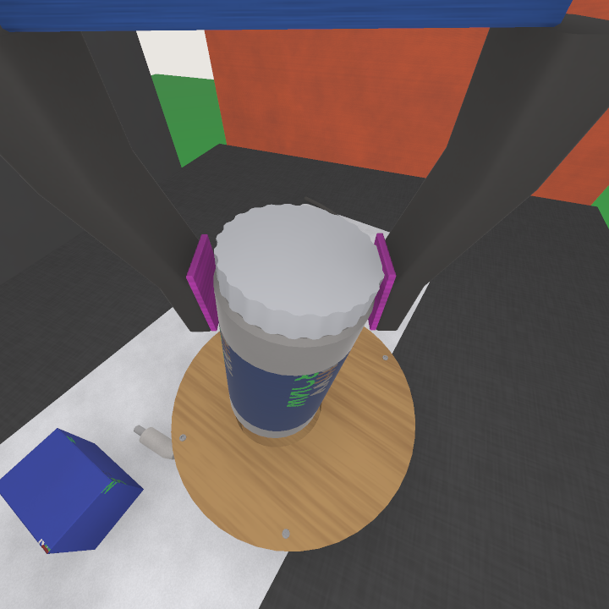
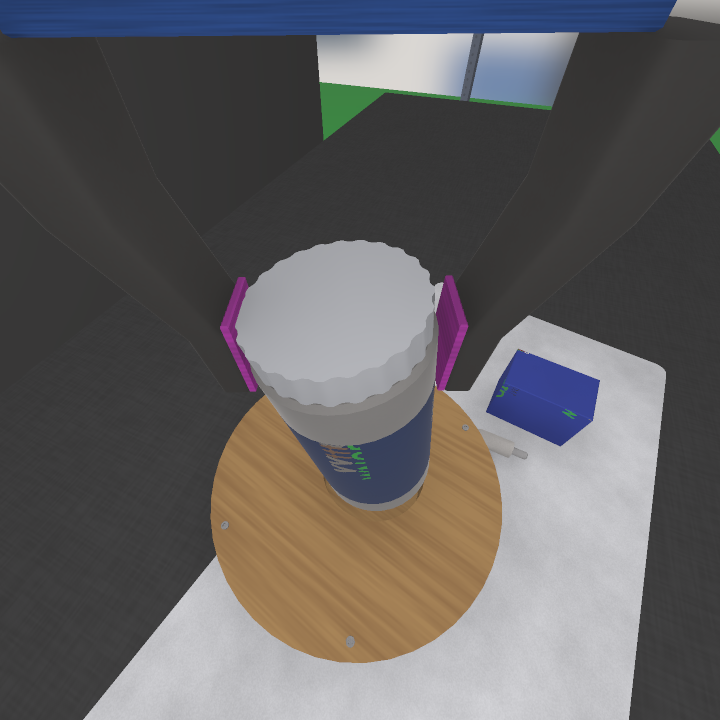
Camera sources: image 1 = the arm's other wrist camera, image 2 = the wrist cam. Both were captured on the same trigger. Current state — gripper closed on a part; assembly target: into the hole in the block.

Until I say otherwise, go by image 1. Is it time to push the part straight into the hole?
Not yet. Tilt the part's upper end 8.5 degrees left, pivoting on its leading end. Then guide it straight in.
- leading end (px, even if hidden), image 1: (275, 391)
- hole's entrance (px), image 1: (278, 399)
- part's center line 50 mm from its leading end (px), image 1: (282, 355)
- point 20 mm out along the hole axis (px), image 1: (276, 388)
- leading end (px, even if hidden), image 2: (375, 456)
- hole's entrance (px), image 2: (373, 466)
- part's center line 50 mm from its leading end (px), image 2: (364, 417)
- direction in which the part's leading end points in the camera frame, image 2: [0.16, 0.59, 0.79]
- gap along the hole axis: 16.1 mm
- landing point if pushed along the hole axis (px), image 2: (374, 465)
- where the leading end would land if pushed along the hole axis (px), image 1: (277, 399)
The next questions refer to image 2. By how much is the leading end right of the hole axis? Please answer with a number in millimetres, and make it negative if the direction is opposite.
0.7
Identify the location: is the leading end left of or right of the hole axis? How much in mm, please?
right, 0.7 mm
